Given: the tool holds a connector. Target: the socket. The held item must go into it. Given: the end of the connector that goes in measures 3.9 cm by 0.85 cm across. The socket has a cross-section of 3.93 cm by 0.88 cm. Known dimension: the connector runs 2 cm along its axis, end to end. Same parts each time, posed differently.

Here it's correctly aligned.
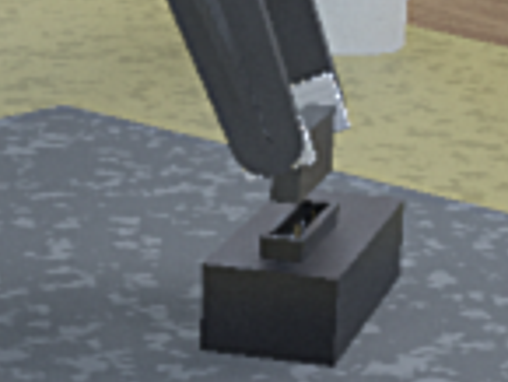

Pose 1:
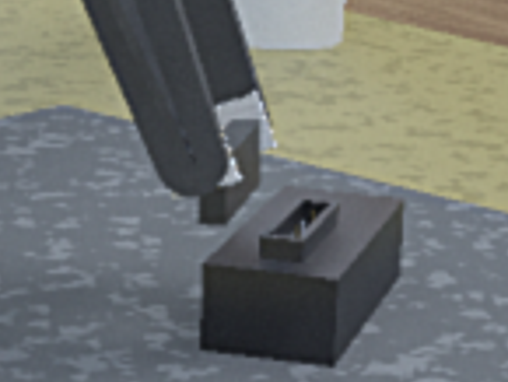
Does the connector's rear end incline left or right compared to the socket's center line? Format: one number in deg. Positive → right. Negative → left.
-3
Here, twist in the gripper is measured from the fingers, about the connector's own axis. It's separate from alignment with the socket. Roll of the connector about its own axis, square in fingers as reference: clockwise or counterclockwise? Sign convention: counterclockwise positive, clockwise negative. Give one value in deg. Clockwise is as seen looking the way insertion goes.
0
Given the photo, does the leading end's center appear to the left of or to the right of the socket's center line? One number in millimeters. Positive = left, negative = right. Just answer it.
21
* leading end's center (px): (230, 204)
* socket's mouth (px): (300, 218)
